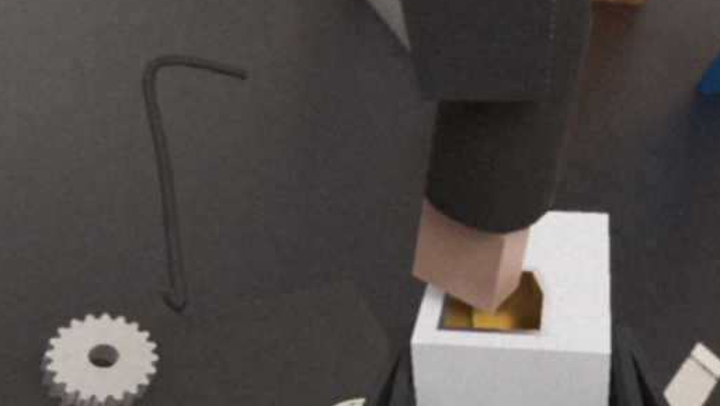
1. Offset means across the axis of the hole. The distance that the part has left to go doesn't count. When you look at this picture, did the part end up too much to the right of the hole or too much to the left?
left
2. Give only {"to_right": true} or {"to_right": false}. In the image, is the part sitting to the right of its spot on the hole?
{"to_right": false}
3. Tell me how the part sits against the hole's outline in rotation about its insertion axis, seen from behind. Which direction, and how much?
Clockwise, 24 degrees
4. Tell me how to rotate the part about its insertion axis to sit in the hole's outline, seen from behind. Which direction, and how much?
Counterclockwise, 24 degrees
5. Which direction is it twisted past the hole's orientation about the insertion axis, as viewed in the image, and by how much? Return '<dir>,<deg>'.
clockwise,24
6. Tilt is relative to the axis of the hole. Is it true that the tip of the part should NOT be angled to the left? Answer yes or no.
yes
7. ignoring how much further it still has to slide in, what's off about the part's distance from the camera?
it's too far
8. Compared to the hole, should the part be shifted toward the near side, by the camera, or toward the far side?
Toward the near side, 2 mm.
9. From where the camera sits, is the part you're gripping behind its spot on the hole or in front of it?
Behind
